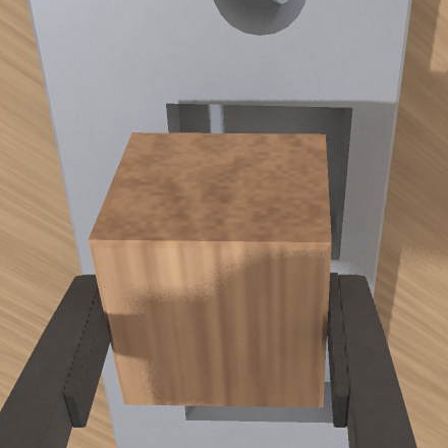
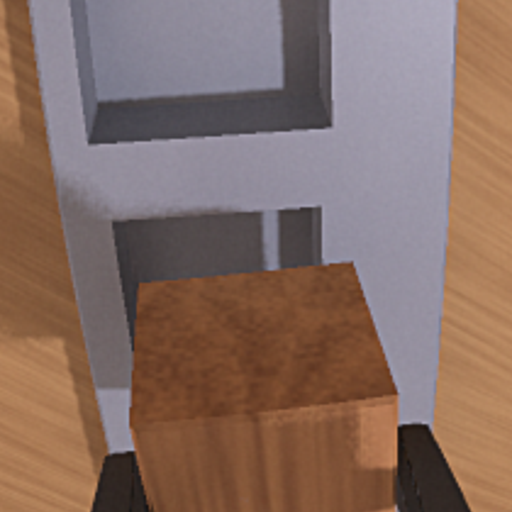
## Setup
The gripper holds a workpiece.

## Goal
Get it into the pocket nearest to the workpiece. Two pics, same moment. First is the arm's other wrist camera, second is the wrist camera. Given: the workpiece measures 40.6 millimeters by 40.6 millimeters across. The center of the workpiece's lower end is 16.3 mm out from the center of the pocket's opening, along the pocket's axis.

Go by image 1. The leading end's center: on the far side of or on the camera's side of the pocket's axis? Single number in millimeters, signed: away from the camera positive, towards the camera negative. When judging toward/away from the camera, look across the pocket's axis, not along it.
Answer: -2.1
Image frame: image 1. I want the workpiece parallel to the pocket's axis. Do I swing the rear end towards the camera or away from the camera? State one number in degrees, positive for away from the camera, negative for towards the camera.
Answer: -1
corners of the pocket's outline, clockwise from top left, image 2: (111, 221), (321, 206), (324, 368), (137, 382)
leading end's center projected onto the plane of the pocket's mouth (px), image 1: (237, 178)
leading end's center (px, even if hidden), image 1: (233, 213)
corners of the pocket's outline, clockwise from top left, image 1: (165, 103), (352, 107), (339, 260), (179, 256)
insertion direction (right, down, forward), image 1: [0.00, -0.63, 0.78]
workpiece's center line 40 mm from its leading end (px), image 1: (217, 330)
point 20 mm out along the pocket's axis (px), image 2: (227, 358)
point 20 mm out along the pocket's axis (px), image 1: (256, 232)
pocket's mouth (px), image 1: (259, 187)
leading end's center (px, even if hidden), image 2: (254, 354)
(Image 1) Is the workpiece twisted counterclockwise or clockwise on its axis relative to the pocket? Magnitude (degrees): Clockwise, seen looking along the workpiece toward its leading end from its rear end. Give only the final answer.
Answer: counterclockwise, 1°
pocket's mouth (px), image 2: (223, 300)
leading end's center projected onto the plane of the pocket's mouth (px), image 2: (249, 308)
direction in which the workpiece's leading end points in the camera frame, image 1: [0.02, -0.64, 0.77]
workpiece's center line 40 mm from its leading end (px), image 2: (273, 499)
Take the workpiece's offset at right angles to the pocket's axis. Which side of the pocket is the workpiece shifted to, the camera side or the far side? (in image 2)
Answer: The far side, 2.5 mm.
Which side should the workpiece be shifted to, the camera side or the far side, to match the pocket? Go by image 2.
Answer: The camera side, 2.5 mm.
